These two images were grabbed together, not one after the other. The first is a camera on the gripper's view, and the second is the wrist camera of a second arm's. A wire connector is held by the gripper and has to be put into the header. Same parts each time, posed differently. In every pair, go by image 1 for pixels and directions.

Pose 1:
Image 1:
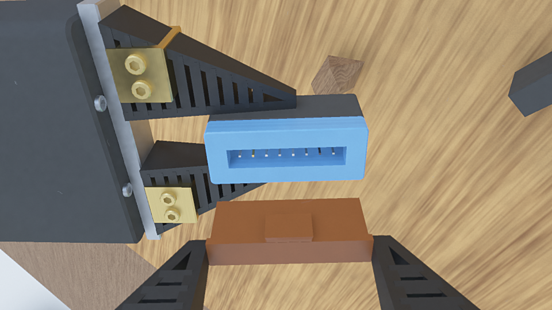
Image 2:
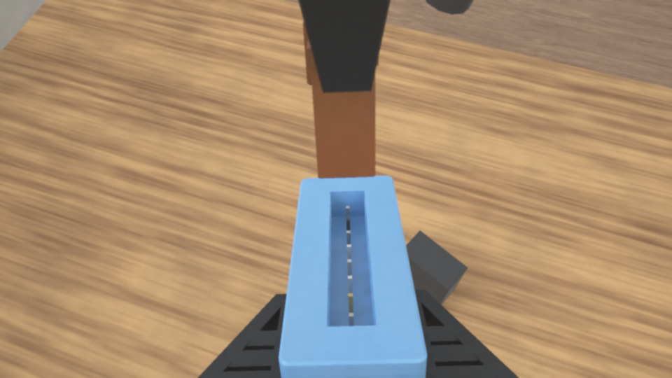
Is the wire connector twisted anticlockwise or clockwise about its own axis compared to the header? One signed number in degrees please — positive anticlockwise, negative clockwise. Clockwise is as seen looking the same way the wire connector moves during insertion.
0.0
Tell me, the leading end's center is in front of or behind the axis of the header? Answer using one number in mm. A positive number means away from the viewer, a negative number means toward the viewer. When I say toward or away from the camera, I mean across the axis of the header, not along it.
0.0
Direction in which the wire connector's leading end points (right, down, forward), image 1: [0.00, -0.56, 0.83]
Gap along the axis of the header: 23.7 mm

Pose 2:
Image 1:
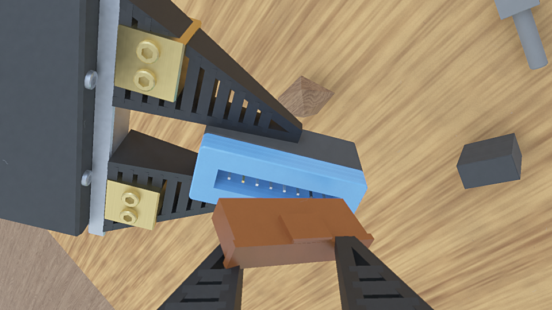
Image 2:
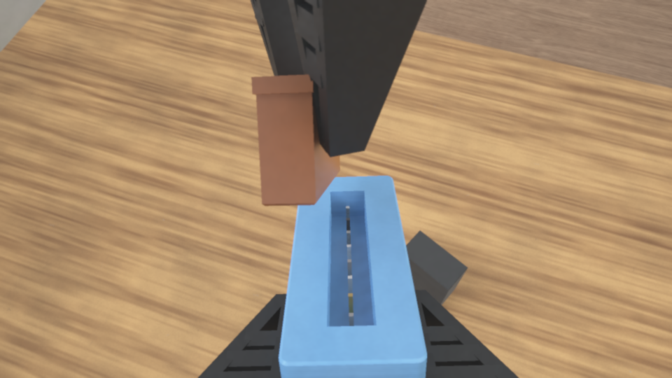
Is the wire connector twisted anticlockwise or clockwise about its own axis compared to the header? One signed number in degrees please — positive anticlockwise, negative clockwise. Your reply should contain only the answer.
-4.1
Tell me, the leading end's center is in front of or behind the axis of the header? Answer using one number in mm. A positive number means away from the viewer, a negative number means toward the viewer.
-5.8
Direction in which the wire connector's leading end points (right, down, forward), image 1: [-0.36, -0.61, 0.71]
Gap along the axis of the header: 12.8 mm

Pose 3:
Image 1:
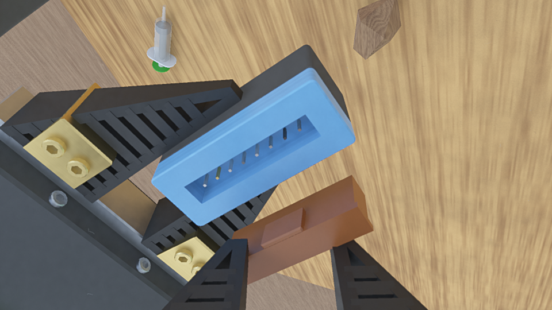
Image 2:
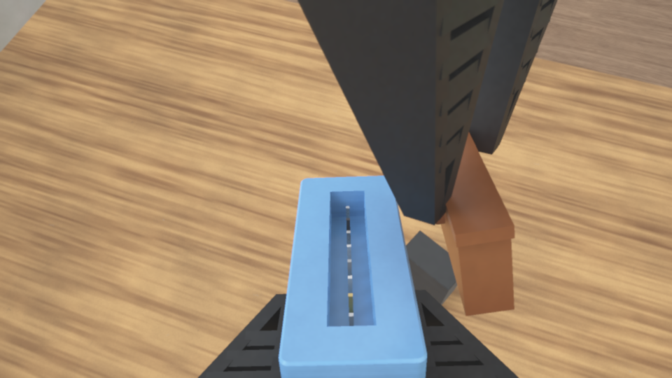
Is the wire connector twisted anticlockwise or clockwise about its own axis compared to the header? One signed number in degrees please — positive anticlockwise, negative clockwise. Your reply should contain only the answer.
-1.0
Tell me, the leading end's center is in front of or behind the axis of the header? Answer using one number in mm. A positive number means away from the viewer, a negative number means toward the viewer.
15.6
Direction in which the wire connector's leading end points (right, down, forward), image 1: [0.12, -0.44, 0.89]
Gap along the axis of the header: 1.0 mm

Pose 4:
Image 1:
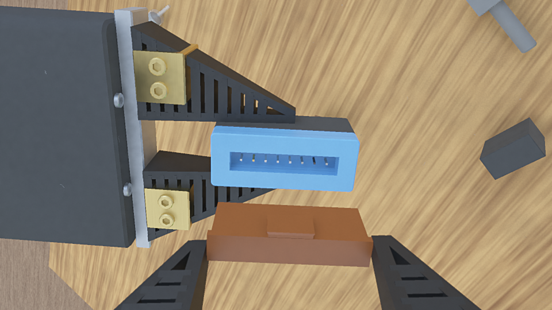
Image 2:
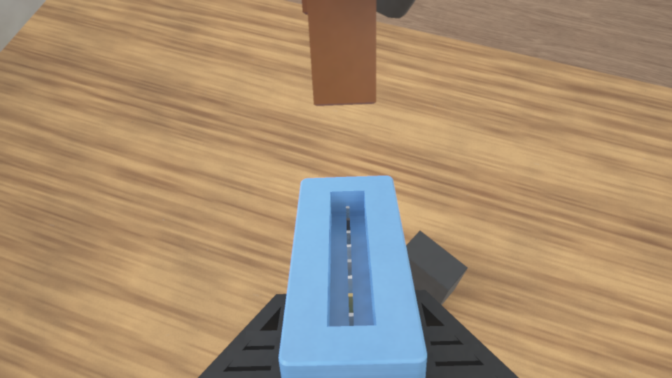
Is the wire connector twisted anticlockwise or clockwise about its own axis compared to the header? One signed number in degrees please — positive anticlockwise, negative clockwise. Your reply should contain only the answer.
0.0
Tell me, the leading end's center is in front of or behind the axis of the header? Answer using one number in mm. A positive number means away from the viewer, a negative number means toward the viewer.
0.1
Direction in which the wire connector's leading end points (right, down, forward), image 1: [-0.01, -0.40, 0.92]
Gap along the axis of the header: 32.6 mm

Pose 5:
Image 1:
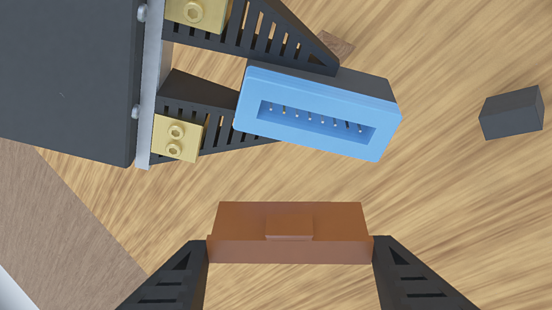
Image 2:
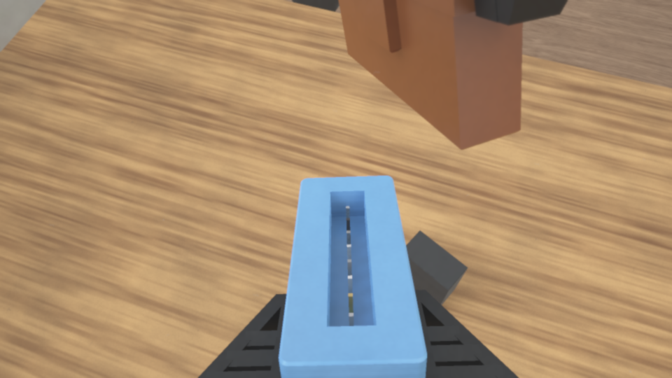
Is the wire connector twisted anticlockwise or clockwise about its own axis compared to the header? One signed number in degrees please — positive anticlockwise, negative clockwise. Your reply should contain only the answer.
16.7
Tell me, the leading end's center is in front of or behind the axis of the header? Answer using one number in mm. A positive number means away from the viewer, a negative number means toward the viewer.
6.8
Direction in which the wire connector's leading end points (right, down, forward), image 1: [0.03, -0.50, 0.86]
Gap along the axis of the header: 30.3 mm
